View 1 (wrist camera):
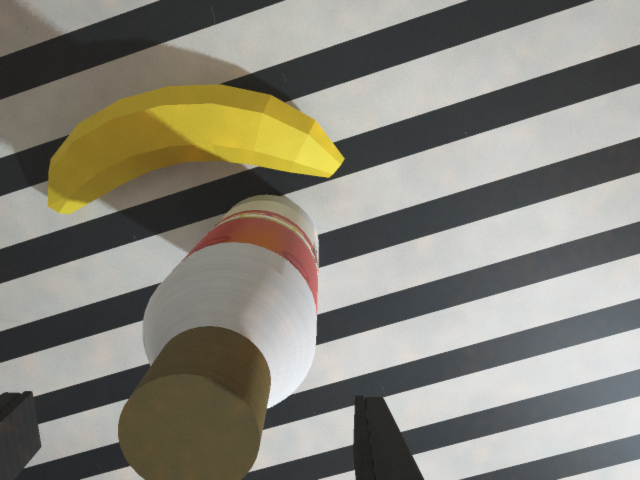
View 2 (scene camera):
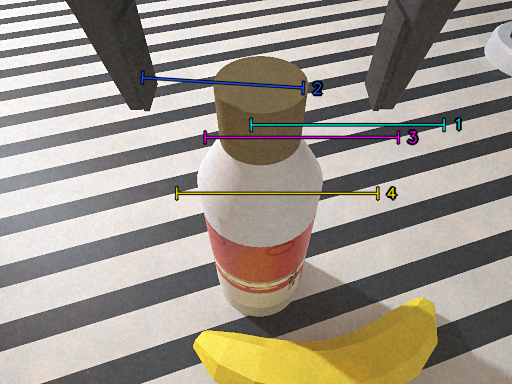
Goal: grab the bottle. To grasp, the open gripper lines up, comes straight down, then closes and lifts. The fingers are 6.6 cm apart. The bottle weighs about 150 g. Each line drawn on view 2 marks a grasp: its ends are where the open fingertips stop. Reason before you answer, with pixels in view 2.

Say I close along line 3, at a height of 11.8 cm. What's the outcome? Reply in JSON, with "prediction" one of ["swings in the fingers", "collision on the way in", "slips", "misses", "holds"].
Open fingertips: [205, 137] and [398, 137]
Way in: clear.
The fingers overlap it by 2.1 cm from their tips.
Width at the pads: 3.0 cm
Once gripped, the pads press on it head-on.
Weight: about 150 g
Center of mass: [259, 225], 0.1 cm horizontally from the middle of where it's gripped
The pads can hold that.
Answer: {"prediction": "holds"}
